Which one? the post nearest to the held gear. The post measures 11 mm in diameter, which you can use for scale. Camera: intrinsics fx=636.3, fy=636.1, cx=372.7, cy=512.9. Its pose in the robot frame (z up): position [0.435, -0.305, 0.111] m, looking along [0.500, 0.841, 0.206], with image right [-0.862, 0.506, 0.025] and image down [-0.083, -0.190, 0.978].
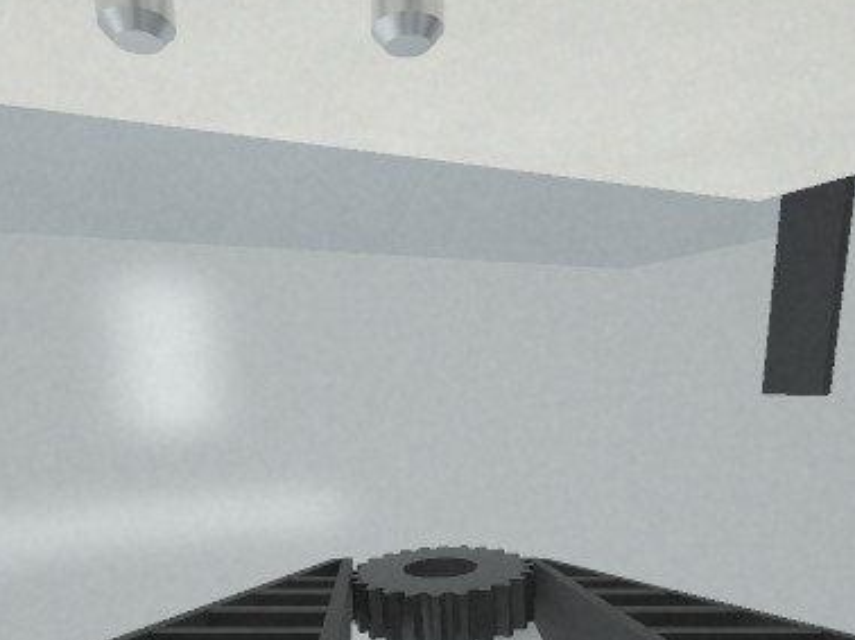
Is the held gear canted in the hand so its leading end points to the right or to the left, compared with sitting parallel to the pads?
left

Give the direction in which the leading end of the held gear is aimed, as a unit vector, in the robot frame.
[0.06, 0.00, -1.00]

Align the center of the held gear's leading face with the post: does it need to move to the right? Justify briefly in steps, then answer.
Leading end at [440, 567], post at [407, 46]
Gap along the axis ≈ 81.7 mm
Pushed straight on, it lands at [438, 45]
Its miss has a component of 30.5 px to the right
Scale that way ≈ 6.68 px/mm
Offset = 30.5 / 6.68 = 4.6 mm
Answer: no

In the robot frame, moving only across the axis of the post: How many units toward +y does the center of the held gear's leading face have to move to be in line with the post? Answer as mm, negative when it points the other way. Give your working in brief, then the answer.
Move to the right ≈ -4.6 mm, along [-0.90, 0.44, 0.00]
Move away from the viewer ≈ -0.3 mm, along [0.44, 0.90, 0.00]
y: -4.6 × 0.44 + -0.3 × 0.9 = -2.3 mm
Answer: -2.3

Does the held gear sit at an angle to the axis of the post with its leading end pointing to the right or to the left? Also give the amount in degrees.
3° left

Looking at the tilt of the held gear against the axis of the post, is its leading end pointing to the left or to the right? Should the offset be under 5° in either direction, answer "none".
none

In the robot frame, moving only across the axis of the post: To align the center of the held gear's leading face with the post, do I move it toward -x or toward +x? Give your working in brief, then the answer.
Move to the right ≈ -4.6 mm, along [-0.90, 0.44, 0.00]
Move away from the viewer ≈ -0.3 mm, along [0.44, 0.90, 0.00]
x: -4.6 × -0.9 + -0.3 × 0.44 = 4.0 mm
Answer: +x

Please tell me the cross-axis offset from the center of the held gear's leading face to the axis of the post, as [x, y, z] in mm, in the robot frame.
[4.0, -2.3, 0.0]

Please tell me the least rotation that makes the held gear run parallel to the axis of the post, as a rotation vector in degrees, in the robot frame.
[0, 3, 0]

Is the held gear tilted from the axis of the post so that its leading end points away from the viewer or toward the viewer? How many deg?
1° away
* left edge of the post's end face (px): [384, 48]
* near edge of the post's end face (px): [407, 34]
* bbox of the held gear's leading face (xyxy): [359, 547, 523, 592]
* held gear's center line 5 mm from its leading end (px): [441, 594]
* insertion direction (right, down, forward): [-0.02, -0.98, -0.21]
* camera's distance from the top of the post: 11.9 cm
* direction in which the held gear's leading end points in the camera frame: [-0.08, -0.98, -0.18]
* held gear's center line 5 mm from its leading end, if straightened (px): [440, 594]
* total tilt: 3°
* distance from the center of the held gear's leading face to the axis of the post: 4.6 mm
